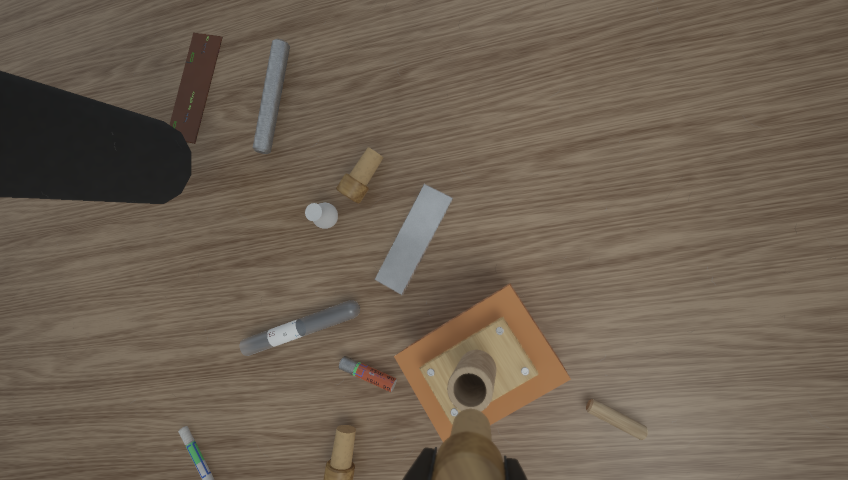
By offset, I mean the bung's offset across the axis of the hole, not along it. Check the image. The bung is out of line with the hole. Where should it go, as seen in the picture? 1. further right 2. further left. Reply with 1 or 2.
2
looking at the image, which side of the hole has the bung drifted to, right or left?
right
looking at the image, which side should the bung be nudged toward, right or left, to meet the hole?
left
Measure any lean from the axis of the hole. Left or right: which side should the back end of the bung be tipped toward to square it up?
Left
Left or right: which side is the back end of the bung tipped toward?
Right
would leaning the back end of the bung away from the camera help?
no
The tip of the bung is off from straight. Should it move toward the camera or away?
away
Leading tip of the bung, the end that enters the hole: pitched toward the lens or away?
Toward the lens
